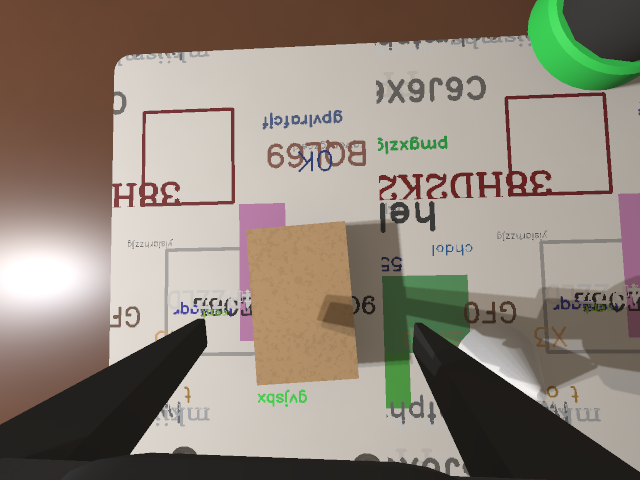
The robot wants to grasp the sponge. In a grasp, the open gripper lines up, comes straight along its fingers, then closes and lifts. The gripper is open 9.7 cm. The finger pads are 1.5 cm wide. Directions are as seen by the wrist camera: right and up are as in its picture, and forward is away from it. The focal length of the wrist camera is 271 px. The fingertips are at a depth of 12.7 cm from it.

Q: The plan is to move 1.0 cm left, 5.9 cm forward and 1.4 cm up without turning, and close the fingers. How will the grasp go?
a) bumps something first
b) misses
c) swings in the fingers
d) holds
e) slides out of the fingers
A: d
